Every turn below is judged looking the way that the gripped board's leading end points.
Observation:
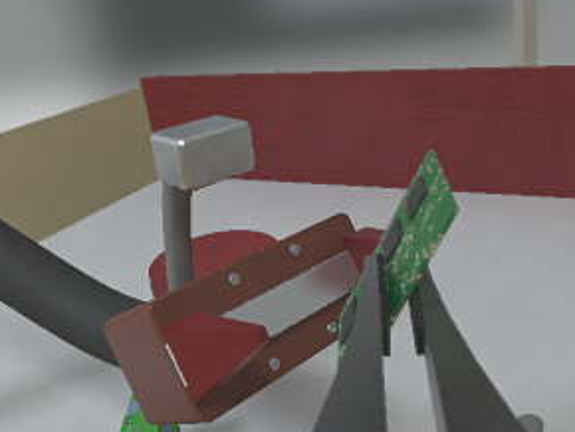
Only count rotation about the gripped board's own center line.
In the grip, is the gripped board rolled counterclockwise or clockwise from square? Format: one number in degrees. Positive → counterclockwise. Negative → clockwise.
-29
